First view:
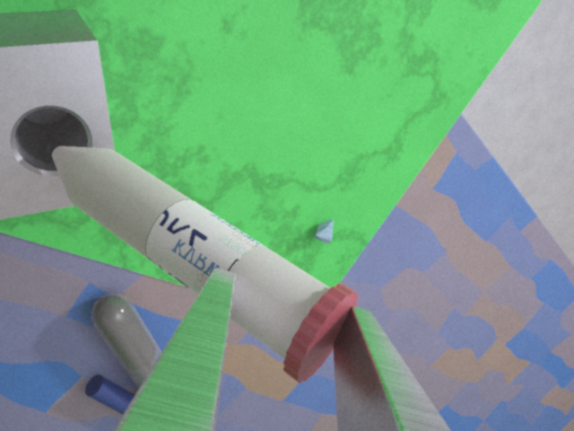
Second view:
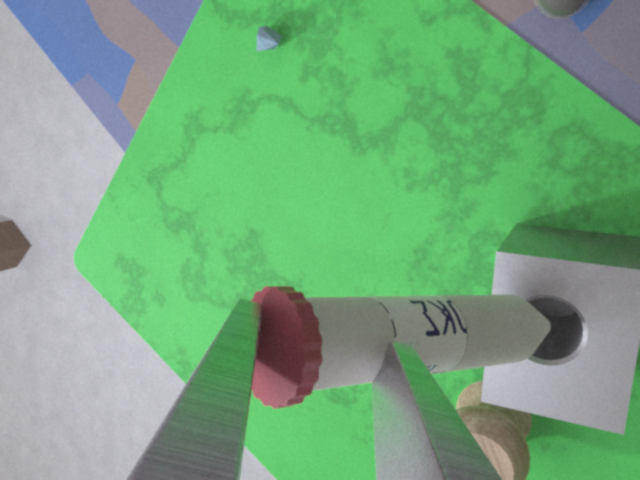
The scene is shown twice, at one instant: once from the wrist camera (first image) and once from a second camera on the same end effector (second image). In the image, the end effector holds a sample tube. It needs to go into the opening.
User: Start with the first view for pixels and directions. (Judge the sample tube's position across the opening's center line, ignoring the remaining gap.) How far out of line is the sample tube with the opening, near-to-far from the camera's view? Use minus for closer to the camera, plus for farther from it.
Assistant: +3.5 mm
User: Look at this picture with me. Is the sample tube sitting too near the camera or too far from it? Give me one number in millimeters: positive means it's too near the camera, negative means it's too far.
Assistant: -3.5 mm
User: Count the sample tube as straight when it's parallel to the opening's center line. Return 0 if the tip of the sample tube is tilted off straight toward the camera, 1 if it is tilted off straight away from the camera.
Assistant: 0
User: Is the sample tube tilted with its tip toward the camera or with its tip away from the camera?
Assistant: It's tilted 12° with its tip toward the camera.
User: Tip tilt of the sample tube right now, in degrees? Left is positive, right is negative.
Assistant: +28°
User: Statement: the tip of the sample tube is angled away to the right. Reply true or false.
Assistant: false
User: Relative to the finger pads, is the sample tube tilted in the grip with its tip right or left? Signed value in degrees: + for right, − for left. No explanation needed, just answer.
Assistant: -57
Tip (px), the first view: [59, 153]
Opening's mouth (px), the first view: [52, 142]
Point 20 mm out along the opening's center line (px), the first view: [57, 161]
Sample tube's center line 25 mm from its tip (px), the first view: [98, 180]
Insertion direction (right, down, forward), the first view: [-0.43, -0.48, 0.76]
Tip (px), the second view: [543, 325]
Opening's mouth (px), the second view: [547, 330]
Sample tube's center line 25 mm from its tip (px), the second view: [507, 328]
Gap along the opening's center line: 4.5 mm
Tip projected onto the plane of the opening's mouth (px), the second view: [544, 322]
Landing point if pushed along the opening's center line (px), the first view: [58, 149]
